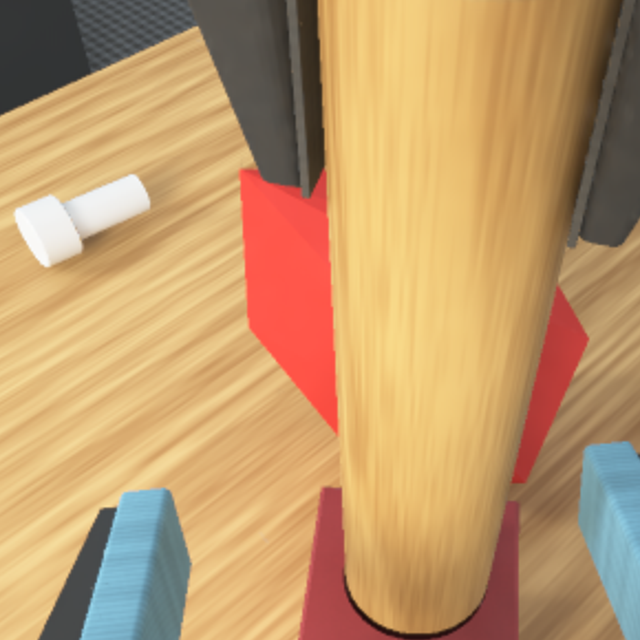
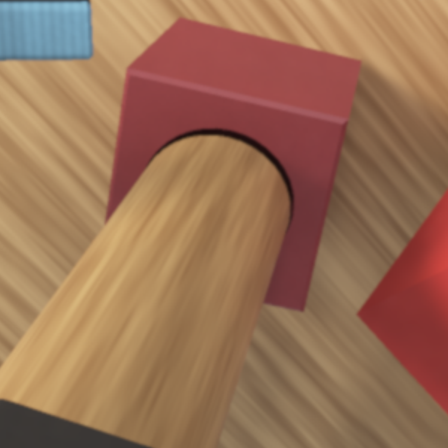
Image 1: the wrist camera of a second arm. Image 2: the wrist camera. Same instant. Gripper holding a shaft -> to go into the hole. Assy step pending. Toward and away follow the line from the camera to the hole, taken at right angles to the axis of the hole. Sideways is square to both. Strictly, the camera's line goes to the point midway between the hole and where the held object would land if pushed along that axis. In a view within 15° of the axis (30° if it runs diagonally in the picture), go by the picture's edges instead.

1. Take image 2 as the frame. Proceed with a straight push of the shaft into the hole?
Yes. It's lined up and straight, so guide it straight in.
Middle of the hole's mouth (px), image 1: (415, 575)
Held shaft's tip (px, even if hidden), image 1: (416, 575)
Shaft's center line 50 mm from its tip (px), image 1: (433, 391)
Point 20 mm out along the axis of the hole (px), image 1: (420, 514)
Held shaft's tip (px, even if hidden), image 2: (217, 200)
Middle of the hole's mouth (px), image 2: (217, 199)
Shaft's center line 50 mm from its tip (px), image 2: (134, 364)
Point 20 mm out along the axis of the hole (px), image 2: (191, 252)
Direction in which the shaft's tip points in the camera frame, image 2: [-0.01, -0.36, 0.93]
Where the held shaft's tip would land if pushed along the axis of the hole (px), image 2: (217, 200)
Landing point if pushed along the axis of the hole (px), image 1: (416, 575)
